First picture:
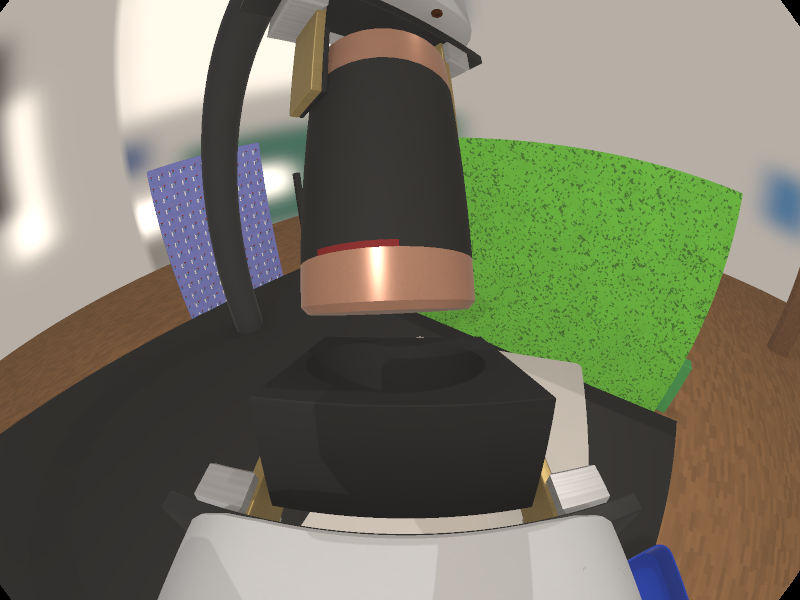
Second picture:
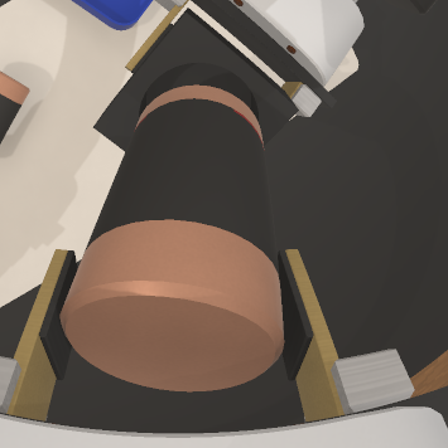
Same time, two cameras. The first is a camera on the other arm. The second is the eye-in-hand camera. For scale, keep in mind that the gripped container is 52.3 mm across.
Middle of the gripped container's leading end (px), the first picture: (388, 312)
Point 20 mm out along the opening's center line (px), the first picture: (395, 293)
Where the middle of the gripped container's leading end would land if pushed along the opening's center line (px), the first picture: (388, 357)
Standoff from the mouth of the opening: 14 mm
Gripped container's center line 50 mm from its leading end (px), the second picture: (187, 226)

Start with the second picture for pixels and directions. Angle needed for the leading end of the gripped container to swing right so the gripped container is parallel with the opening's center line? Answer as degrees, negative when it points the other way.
-3

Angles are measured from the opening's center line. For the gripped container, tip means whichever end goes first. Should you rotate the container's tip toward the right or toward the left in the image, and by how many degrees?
Toward the left, 3°

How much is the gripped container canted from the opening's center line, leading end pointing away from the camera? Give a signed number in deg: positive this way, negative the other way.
-8

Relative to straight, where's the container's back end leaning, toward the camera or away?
It's leaning away from the camera.
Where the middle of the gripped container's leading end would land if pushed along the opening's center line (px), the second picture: (198, 128)
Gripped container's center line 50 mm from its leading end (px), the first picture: (383, 163)
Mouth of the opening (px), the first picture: (395, 359)

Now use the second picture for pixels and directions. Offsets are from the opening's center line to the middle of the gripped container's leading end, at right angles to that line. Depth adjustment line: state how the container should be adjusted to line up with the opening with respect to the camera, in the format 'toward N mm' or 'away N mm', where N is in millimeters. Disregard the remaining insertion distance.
toward 3 mm
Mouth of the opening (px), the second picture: (198, 122)
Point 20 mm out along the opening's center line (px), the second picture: (198, 140)
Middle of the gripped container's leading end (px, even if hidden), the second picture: (198, 141)

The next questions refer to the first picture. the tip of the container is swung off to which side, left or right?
right

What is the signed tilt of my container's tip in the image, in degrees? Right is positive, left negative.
2°

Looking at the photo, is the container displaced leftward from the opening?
Yes

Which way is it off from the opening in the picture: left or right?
Left
